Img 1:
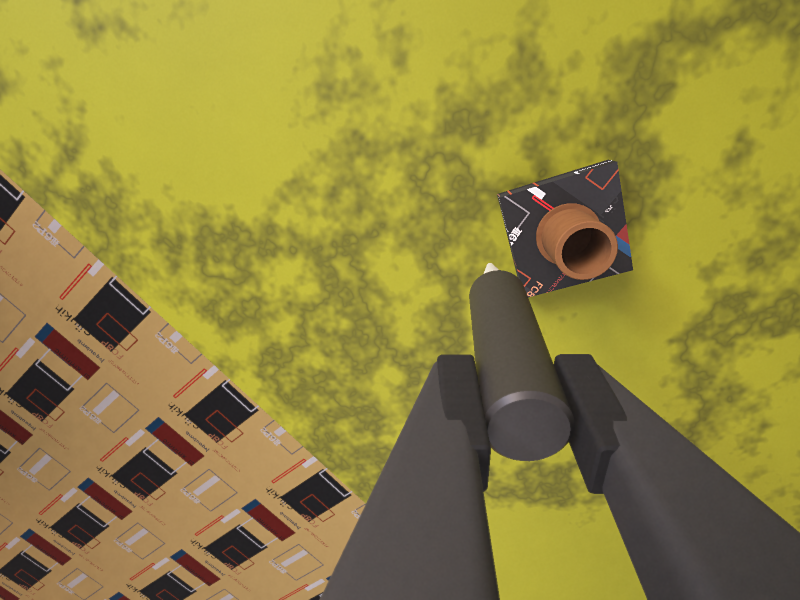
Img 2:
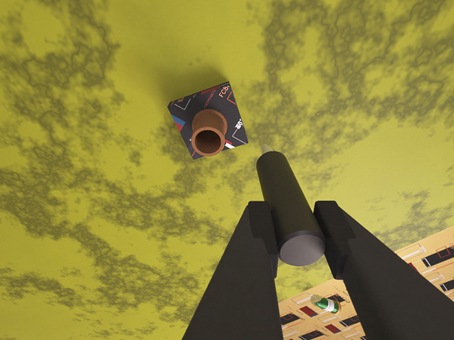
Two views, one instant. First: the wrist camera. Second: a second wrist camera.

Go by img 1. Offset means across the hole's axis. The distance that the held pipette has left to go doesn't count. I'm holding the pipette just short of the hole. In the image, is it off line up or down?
down
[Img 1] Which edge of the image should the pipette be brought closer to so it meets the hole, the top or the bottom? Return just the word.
top
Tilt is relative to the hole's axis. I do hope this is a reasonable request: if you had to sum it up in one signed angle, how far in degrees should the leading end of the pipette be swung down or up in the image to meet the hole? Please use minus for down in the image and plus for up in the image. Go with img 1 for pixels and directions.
-3.7°
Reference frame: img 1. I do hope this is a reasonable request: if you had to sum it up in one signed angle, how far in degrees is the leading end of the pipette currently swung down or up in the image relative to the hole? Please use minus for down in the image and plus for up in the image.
+3.7°
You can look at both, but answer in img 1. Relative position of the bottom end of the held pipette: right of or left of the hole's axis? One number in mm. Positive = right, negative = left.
-36.2
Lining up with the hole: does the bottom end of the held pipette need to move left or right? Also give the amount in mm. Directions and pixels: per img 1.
36.2 mm right
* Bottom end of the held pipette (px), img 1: x=490, y=266
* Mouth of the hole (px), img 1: x=586, y=251
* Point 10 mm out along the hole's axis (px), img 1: x=594, y=259
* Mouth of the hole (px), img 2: x=207, y=142
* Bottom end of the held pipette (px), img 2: x=264, y=145
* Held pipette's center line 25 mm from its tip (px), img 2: x=271, y=164
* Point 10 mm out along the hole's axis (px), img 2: x=207, y=149
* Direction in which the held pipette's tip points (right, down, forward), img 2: [-0.02, -0.50, 0.86]
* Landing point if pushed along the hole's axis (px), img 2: x=262, y=137
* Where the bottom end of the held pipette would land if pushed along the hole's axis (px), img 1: x=487, y=256
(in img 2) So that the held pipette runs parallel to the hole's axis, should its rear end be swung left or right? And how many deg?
0.6 degrees left
